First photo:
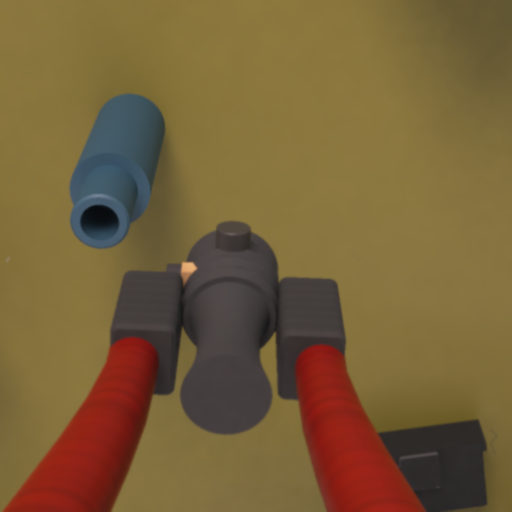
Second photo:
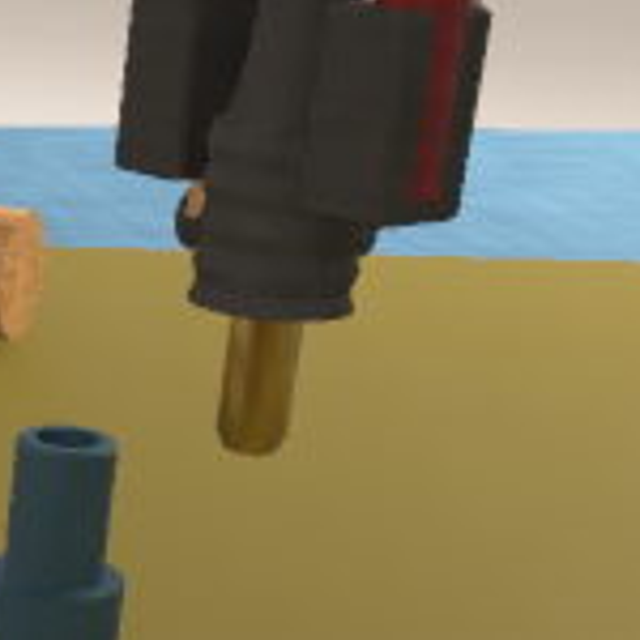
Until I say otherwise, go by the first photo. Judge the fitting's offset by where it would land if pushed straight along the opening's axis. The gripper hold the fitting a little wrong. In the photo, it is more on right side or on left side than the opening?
Right side

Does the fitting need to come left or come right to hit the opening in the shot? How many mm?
Left, 20 mm

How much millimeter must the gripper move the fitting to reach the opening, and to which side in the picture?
20 mm to the left
